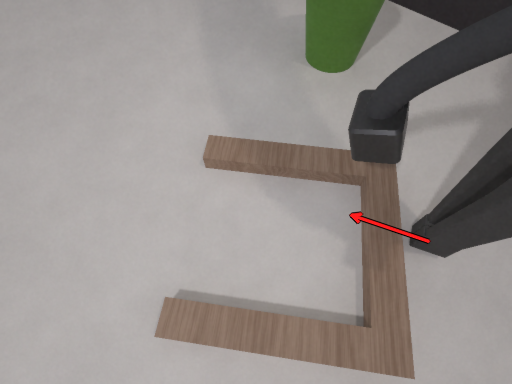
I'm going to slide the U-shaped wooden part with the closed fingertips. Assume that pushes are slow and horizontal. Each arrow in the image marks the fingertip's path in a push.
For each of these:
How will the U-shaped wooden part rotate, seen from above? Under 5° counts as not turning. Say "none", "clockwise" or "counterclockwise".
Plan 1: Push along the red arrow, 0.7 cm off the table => counterclockwise
